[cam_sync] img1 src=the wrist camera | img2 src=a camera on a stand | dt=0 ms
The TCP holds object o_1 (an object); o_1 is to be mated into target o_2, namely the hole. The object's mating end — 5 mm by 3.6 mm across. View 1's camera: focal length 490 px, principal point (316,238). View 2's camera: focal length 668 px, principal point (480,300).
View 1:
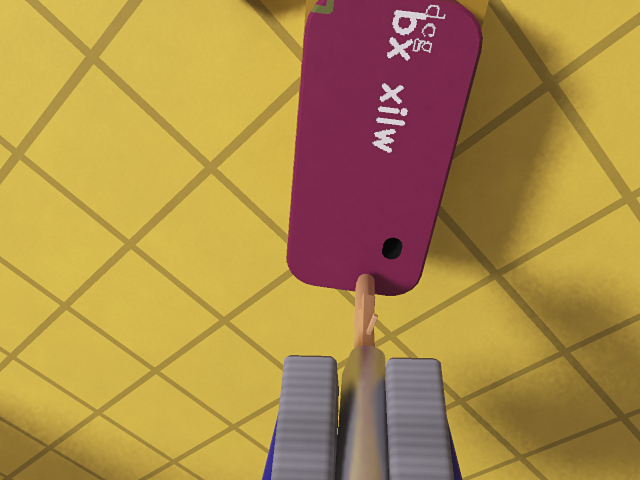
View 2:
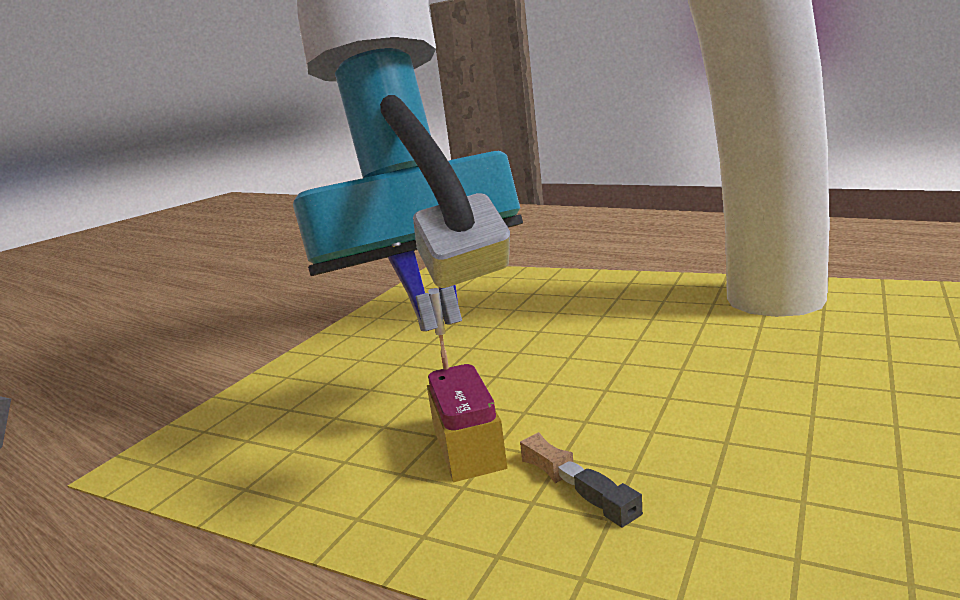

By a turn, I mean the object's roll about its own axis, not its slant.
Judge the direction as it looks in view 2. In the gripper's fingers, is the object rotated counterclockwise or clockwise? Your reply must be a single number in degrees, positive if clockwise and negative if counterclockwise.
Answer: 16.0
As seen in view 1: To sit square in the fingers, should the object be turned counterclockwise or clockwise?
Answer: counterclockwise
